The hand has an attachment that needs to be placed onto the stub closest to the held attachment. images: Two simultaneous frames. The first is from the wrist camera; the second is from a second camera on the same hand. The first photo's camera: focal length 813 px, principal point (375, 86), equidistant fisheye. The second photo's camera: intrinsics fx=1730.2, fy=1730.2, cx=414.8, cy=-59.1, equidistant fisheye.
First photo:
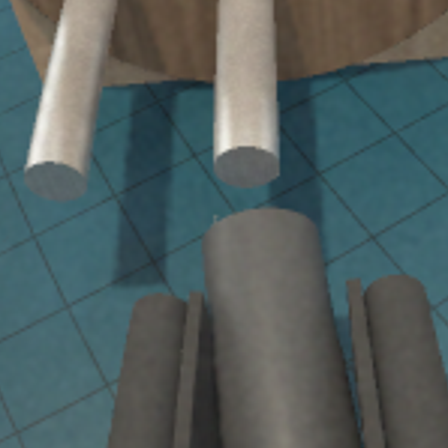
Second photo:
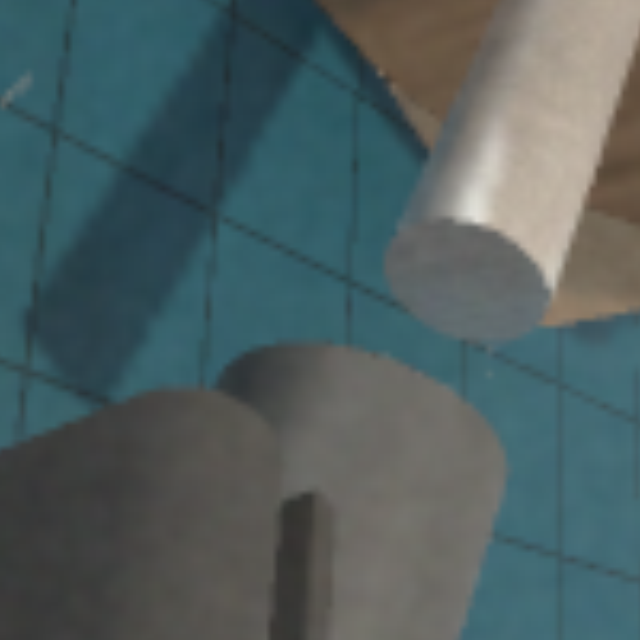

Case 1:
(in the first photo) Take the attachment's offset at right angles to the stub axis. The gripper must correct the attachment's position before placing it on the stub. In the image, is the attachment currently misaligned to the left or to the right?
To the right
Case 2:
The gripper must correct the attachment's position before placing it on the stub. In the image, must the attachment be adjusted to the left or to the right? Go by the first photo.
To the left
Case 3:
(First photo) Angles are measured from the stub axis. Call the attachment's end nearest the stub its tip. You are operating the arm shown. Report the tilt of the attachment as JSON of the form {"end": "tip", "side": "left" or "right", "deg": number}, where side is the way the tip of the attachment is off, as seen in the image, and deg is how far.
{"end": "tip", "side": "left", "deg": 4.8}
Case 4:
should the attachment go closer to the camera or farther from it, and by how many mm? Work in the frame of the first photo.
closer to the camera, 5 mm
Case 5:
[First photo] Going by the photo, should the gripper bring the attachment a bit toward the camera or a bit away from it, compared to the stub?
A bit toward the camera, 5 mm.
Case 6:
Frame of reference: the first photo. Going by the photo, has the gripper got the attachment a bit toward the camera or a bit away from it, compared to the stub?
A bit away from the camera, 5 mm.
